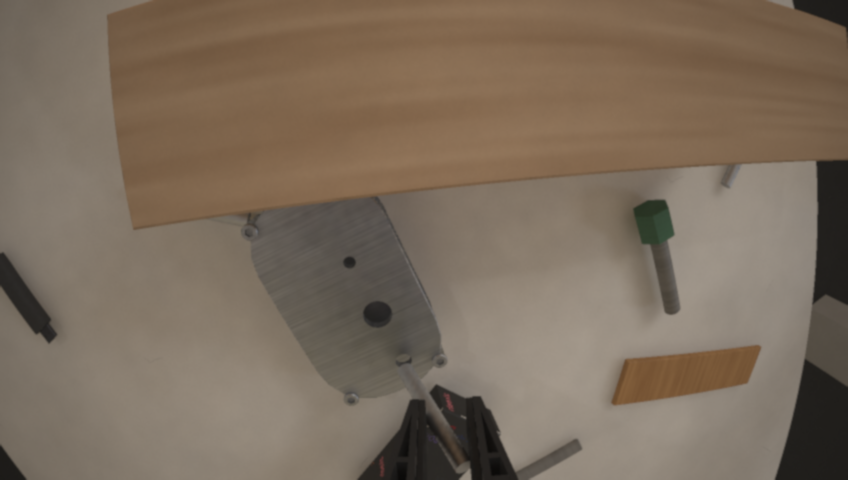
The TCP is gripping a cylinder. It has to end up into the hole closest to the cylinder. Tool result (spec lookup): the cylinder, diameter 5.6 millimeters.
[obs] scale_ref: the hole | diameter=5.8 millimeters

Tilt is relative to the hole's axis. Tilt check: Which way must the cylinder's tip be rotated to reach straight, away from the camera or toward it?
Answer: The tip must be rotated 15° away from the camera.
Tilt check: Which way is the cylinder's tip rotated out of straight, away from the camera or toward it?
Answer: The tip is rotated 15° toward the camera.
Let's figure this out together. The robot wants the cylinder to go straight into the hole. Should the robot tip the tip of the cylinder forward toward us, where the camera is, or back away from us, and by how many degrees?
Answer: Back away from us, 15 degrees.
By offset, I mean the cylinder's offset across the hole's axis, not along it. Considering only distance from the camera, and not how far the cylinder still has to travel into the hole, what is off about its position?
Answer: It is too far from the camera
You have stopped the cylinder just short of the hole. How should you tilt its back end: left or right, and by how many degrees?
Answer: Left, 15°
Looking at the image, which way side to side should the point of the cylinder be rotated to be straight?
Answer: Right
